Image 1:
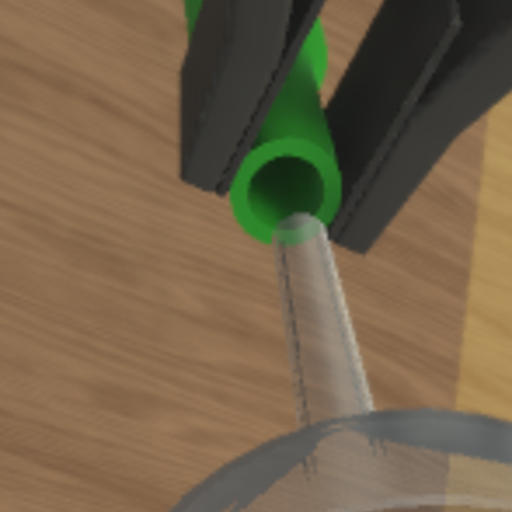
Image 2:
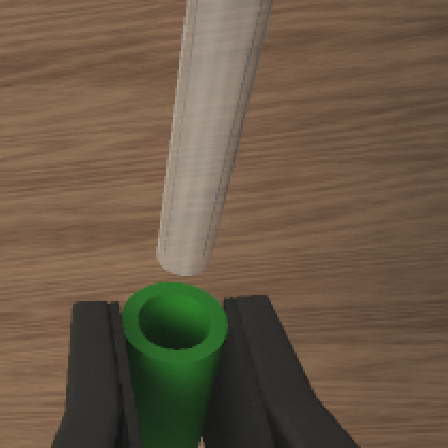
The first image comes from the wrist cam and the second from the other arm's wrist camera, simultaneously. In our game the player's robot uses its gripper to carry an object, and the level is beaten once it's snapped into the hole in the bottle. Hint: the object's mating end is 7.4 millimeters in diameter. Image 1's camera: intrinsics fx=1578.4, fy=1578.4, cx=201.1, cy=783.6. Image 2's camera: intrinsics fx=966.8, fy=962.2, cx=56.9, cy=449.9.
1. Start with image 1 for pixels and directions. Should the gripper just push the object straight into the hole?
Yes. It's lined up and straight, so slide it straight in.

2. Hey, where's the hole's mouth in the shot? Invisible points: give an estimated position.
(286, 193)

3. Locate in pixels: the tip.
(299, 240)

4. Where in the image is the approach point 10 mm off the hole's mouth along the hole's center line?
(294, 236)

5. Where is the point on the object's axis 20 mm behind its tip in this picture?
(319, 336)

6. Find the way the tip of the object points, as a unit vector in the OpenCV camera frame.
[-0.05, -0.72, 0.70]

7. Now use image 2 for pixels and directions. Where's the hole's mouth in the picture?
(174, 321)

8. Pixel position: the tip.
(183, 255)

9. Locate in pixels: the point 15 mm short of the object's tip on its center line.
(203, 143)

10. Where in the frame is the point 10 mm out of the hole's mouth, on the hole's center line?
(184, 261)

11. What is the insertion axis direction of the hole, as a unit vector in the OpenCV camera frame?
[-0.01, 0.55, 0.84]

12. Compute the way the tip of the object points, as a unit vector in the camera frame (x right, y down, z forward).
[-0.02, 0.54, 0.84]

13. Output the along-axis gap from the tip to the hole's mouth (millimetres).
11.1

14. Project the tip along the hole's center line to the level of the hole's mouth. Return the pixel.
(172, 323)

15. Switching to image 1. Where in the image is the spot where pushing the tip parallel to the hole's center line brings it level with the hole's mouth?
(289, 192)

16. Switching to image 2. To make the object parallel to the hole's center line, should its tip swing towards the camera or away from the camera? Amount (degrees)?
0.3 degrees towards
